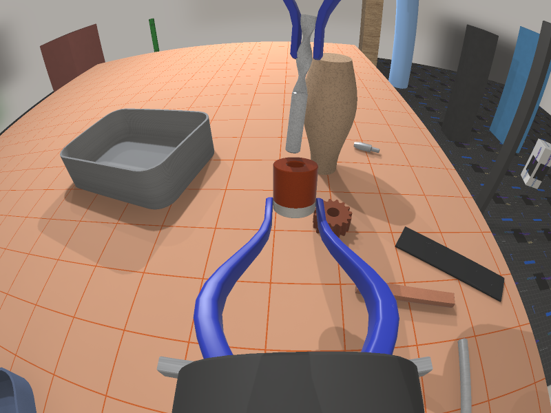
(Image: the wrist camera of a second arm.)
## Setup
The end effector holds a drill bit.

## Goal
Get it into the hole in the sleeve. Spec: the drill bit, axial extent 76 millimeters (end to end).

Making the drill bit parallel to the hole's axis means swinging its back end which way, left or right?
left
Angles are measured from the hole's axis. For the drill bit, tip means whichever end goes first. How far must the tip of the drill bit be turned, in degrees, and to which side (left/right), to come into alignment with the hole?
5.5 degrees, right
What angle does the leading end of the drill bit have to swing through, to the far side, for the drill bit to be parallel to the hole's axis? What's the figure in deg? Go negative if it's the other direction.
-0.5
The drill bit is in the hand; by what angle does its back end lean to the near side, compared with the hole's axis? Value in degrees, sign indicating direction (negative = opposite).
0.5
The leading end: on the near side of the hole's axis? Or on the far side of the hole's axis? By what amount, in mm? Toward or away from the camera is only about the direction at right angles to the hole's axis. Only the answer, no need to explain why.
far side, 13.4 mm
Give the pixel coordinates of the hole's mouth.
[295, 164]
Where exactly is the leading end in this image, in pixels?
[292, 151]
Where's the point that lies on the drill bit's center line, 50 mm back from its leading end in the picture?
[303, 62]
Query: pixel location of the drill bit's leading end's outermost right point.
[298, 152]
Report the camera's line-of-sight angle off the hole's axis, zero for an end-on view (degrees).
70.2 degrees
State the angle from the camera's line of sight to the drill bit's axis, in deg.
72.3 degrees
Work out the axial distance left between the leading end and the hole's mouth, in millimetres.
2.8 mm
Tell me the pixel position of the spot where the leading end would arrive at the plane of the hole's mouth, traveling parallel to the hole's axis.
[292, 156]
